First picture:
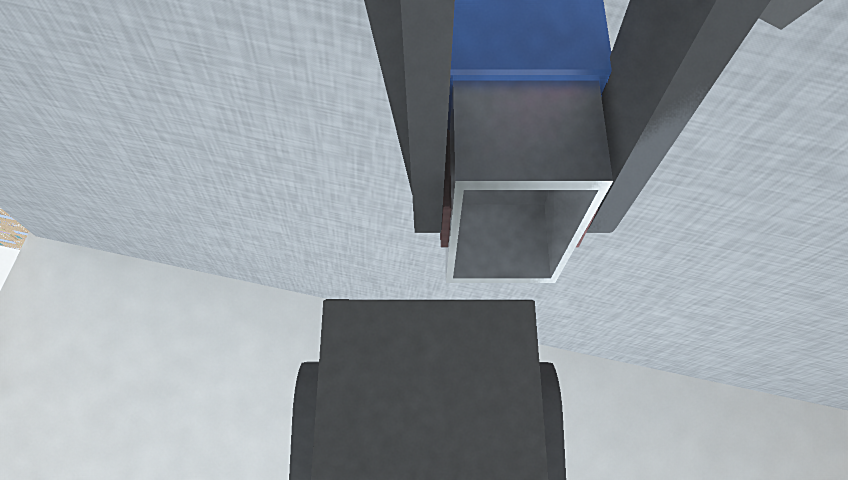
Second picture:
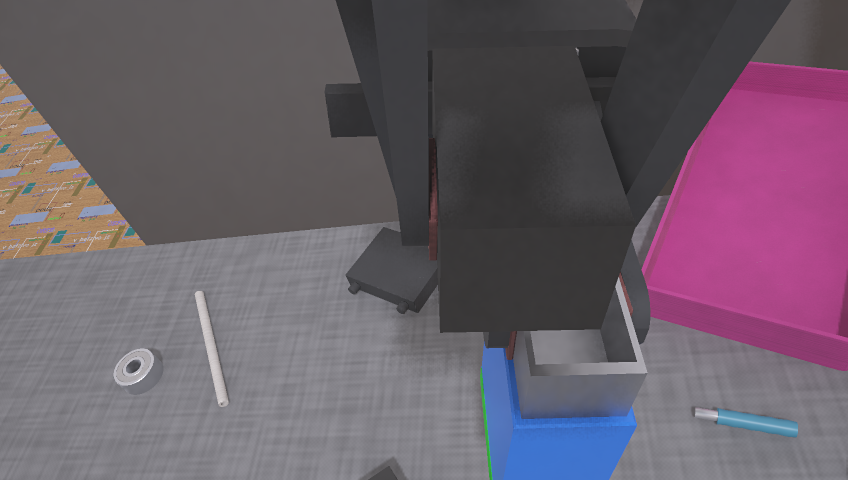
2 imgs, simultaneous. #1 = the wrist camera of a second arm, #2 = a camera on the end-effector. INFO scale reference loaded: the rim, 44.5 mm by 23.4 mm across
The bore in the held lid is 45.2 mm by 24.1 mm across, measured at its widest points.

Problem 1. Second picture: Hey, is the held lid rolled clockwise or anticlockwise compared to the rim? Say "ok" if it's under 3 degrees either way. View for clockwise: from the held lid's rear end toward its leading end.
ok
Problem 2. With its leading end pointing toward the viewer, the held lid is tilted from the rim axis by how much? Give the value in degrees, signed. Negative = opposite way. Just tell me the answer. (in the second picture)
0
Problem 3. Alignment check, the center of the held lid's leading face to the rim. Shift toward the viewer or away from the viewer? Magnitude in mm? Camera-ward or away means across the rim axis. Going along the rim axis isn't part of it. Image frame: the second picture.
away, 4.3 mm
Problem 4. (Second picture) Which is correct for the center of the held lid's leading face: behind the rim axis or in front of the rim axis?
in front
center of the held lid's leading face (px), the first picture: [427, 344]
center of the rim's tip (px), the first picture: [514, 241]
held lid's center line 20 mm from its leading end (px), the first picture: [427, 470]
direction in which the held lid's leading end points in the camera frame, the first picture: [0.00, -0.92, 0.40]
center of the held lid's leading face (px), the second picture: [505, 229]
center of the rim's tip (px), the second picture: [569, 286]
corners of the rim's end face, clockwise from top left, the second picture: [506, 217], [600, 215], [647, 373], [530, 376]
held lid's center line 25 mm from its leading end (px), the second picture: [517, 129]
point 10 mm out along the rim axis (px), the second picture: [576, 257]
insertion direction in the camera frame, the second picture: [0.01, 0.68, 0.74]
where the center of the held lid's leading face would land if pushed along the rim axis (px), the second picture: [498, 288]
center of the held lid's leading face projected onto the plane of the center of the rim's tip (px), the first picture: [426, 241]
